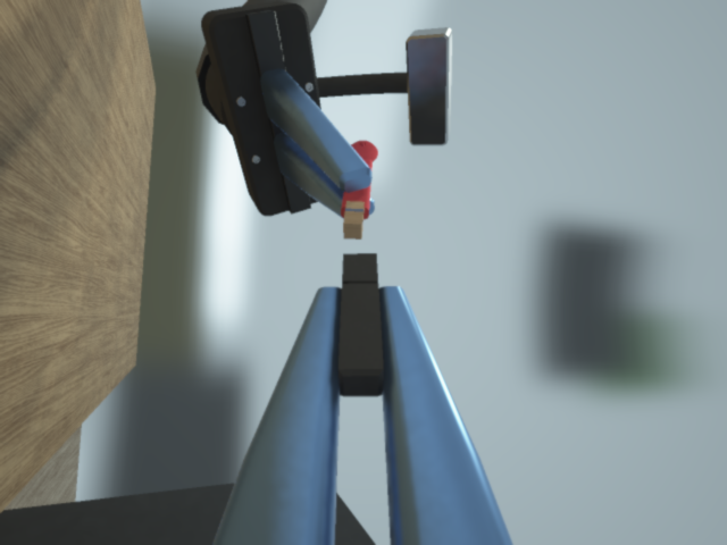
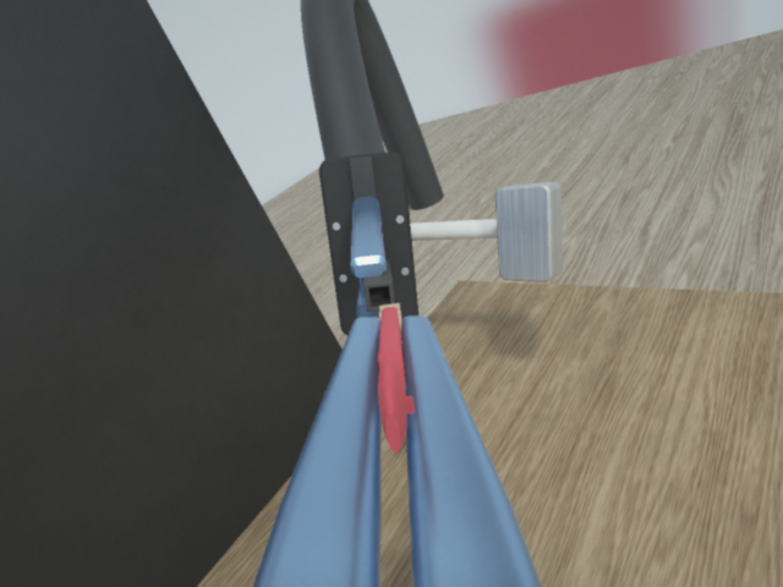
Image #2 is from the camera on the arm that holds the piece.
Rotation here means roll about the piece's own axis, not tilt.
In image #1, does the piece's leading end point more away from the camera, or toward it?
toward
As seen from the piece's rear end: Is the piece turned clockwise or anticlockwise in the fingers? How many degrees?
7° anticlockwise
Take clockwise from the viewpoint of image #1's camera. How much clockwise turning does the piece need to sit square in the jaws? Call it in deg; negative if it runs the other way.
-7
